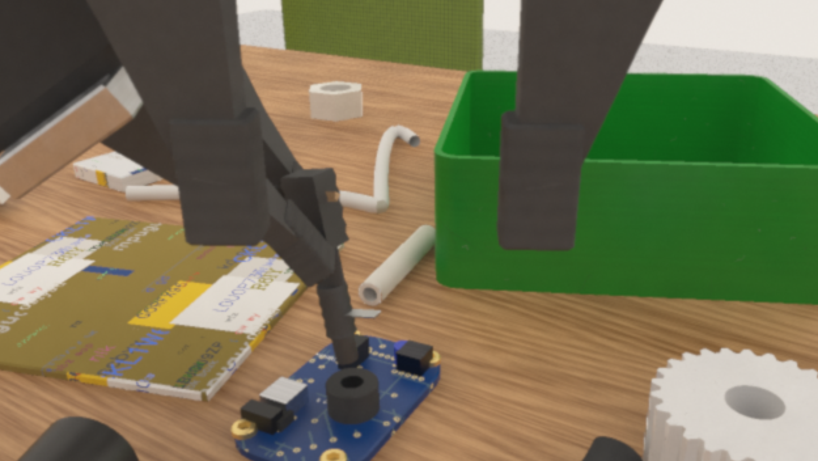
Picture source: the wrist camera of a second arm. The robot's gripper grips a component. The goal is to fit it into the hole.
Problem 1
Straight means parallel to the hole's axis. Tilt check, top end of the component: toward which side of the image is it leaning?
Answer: Left
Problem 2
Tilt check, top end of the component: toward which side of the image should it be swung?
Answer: Right
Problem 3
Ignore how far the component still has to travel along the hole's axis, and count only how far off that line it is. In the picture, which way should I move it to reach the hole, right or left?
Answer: right
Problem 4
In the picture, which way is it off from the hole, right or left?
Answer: left
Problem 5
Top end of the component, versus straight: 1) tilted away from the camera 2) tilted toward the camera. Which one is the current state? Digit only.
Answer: 1
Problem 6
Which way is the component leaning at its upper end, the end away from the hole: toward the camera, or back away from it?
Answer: Back away from it
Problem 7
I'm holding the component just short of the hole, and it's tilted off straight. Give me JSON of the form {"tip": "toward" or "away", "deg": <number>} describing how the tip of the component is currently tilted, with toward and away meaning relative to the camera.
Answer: {"tip": "toward", "deg": 7.9}
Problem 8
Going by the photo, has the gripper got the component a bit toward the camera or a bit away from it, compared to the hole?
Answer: A bit toward the camera, 3.6 mm.
